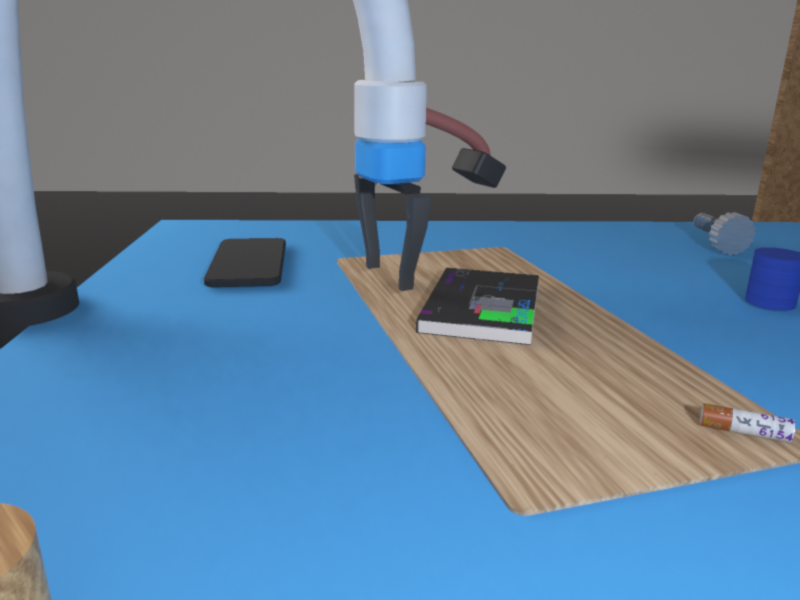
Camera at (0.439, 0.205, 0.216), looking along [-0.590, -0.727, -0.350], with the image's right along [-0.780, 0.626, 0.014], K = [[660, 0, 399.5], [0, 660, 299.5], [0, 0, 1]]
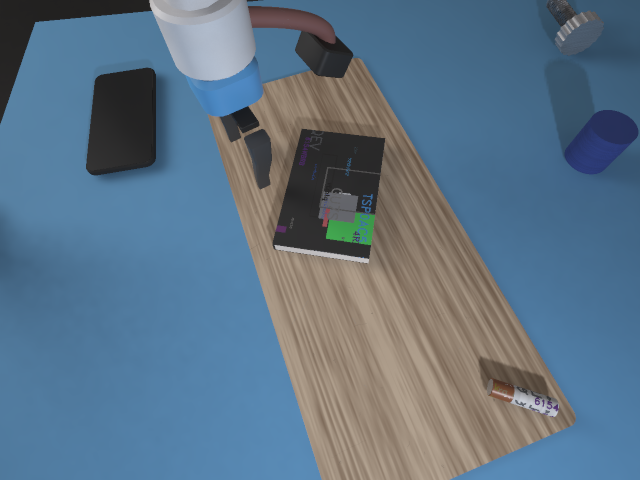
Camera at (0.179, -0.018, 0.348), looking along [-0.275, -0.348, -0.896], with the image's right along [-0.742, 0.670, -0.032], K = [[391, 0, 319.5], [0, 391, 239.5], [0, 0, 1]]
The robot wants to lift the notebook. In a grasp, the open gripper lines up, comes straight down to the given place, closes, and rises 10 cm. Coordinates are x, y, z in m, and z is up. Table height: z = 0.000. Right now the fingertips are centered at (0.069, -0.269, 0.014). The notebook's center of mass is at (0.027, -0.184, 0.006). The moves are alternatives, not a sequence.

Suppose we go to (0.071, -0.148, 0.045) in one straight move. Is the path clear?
Yes

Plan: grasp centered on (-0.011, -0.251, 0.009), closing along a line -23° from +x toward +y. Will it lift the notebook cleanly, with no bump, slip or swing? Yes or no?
No

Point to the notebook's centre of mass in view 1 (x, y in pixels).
(483, 301)
